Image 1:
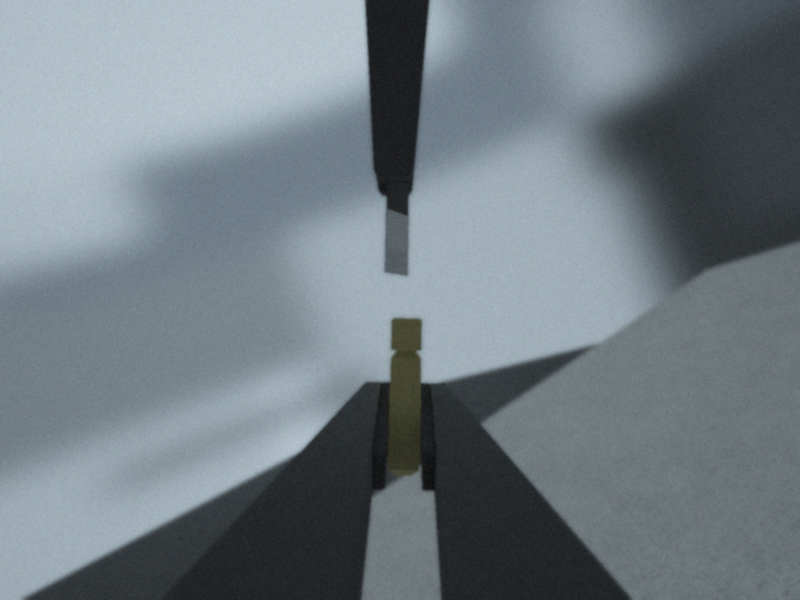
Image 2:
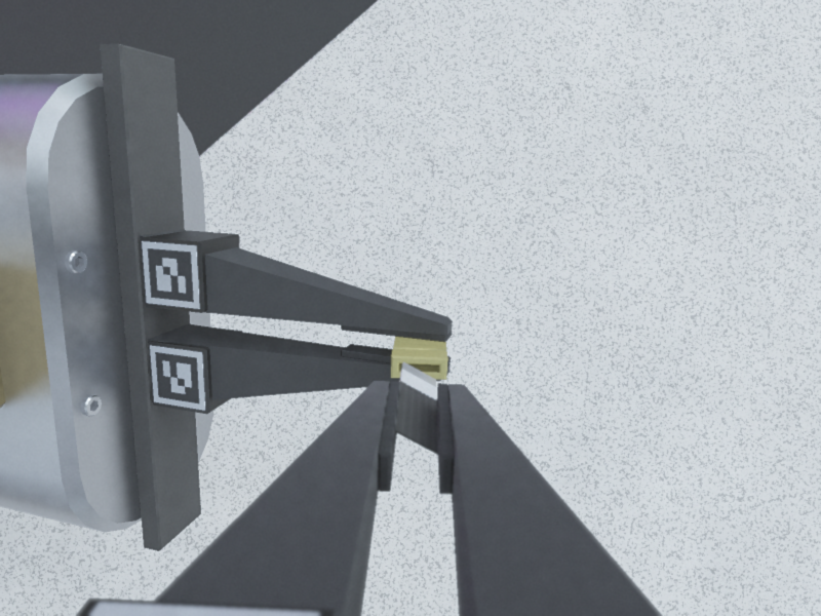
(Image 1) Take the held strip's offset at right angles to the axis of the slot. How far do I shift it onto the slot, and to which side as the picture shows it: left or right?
1.8 mm to the right
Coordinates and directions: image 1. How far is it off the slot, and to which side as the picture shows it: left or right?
1.8 mm to the left
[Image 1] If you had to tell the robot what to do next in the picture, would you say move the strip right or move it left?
I'd say move it right.
